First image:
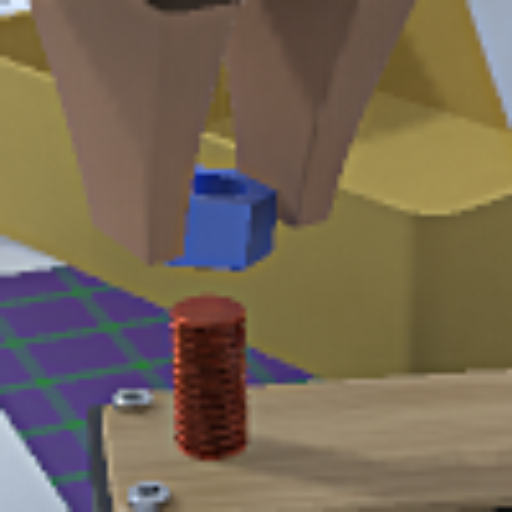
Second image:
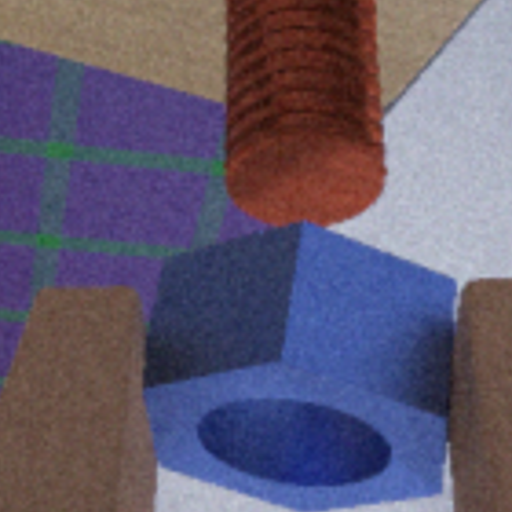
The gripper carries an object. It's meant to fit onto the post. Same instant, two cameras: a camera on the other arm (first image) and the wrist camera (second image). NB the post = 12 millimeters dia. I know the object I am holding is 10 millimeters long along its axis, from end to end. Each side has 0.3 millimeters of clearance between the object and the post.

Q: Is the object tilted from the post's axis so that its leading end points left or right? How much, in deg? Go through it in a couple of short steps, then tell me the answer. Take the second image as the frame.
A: Leading end at (313, 308)
10 mm back along its center line: (294, 441)
If it were straight, that would be at (317, 442)
The difference has a component of 23.3 px left
At about 15.56 px/mm, that's 23.3 / 15.56 = 1.5 mm
Its back end leans asin(1.5 / 10) = 9° that way, so its leading end points right
So: 9° right
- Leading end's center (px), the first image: (200, 249)
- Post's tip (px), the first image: (207, 308)
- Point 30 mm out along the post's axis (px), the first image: (201, 121)
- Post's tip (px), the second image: (305, 186)
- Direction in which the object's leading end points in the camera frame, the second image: [0.13, -0.81, 0.57]
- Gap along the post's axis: 9.6 mm
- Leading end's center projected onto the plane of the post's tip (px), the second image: (310, 193)
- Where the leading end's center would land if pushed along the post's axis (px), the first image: (202, 307)
